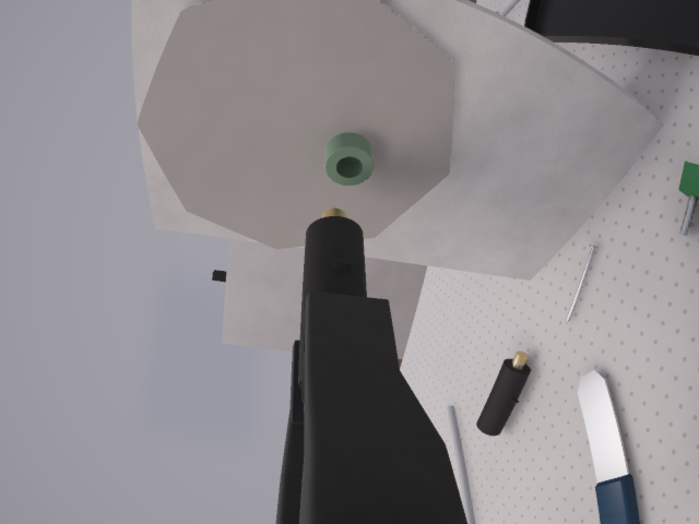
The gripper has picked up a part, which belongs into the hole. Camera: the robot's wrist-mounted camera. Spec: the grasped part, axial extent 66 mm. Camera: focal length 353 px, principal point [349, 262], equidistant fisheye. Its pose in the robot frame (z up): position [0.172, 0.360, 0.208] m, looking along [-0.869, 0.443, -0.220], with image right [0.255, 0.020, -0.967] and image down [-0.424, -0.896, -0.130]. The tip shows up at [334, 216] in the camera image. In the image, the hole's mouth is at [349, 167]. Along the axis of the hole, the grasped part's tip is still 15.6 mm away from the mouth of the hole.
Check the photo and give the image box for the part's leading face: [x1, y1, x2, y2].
[323, 208, 345, 223]

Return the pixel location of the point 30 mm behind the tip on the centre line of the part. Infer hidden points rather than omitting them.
[334, 281]

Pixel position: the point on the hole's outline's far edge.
[349, 177]

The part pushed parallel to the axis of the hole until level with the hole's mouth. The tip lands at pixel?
[334, 190]

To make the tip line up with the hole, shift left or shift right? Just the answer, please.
Right

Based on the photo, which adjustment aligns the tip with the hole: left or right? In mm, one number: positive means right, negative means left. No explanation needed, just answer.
6.4

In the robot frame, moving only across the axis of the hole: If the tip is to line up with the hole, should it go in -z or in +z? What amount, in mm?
-z, 3.1 mm

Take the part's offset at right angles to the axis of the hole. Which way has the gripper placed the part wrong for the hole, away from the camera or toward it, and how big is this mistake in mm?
Away from the camera, 11.7 mm.

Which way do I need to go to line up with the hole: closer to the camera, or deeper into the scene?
Closer to the camera.

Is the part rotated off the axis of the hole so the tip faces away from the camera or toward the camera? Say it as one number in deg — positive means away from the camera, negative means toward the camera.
-2

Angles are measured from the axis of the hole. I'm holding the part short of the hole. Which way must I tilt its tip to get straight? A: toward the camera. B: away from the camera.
B

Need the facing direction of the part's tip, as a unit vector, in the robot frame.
[-0.17, 0.98, 0.00]

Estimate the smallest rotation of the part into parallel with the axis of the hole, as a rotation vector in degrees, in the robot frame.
[0, 0, 2]

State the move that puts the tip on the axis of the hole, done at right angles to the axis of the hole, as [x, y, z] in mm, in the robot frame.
[12.7, 2.7, -3.1]
